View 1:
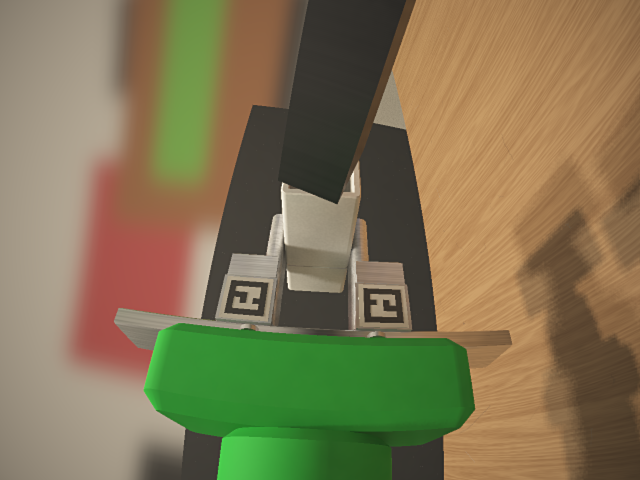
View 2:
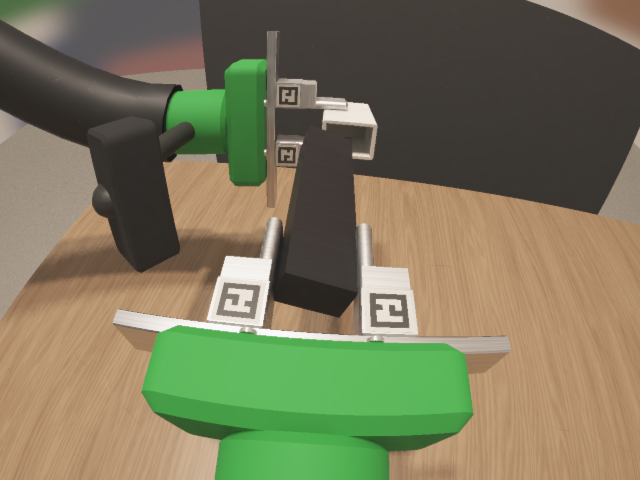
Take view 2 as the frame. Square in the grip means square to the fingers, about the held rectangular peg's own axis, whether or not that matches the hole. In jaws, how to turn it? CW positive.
-18°
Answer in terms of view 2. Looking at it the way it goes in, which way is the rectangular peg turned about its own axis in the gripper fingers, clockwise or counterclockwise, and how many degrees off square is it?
18° clockwise
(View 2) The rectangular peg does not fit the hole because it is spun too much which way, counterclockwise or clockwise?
clockwise
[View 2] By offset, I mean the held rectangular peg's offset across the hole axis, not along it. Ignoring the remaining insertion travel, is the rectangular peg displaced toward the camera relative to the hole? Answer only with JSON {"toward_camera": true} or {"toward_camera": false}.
{"toward_camera": true}
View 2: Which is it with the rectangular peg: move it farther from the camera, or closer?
Move it farther from the camera, 1.1 mm.
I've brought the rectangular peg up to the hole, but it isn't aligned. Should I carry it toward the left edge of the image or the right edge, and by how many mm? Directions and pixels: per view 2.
The right edge, 13.6 mm
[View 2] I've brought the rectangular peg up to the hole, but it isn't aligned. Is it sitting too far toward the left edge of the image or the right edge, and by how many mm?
The left edge, 13.6 mm
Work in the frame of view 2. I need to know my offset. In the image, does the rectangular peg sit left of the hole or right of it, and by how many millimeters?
Left of it, 13.6 mm
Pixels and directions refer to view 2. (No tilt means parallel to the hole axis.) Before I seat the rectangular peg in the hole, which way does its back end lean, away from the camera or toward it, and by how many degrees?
Away from the camera, by 9 degrees.
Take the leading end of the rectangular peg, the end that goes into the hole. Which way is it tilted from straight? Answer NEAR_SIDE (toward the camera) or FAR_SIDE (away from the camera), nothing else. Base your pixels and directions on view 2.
NEAR_SIDE
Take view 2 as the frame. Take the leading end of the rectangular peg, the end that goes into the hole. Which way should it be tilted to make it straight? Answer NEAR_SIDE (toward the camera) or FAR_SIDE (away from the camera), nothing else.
FAR_SIDE
